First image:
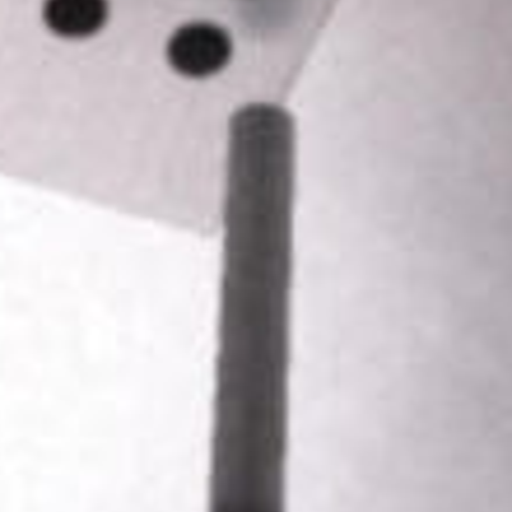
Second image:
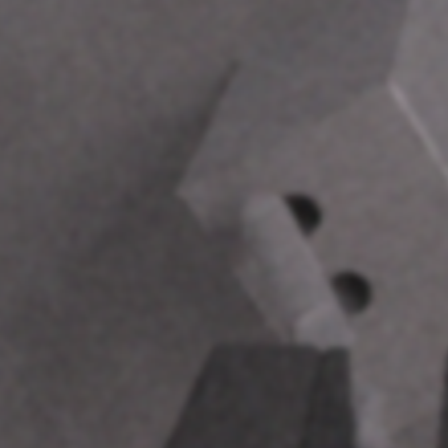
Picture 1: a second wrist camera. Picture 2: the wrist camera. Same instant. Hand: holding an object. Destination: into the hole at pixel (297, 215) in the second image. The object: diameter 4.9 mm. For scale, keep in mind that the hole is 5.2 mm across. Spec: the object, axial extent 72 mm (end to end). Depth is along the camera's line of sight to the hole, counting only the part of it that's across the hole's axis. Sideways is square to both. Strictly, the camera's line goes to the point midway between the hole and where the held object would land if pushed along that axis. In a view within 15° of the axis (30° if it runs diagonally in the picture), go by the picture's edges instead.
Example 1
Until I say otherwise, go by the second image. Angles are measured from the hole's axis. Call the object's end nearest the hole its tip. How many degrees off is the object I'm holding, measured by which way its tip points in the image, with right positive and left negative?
-14°
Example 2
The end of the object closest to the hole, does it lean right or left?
It leans left.
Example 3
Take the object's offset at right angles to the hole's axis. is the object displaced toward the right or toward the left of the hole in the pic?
toward the left
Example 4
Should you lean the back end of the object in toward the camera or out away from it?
away
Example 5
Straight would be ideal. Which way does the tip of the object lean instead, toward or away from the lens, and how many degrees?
Away from the lens, 12°
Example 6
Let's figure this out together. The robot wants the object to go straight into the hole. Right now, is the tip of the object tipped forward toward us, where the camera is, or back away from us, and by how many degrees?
Back away from us, 12 degrees.
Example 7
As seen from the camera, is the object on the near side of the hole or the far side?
near
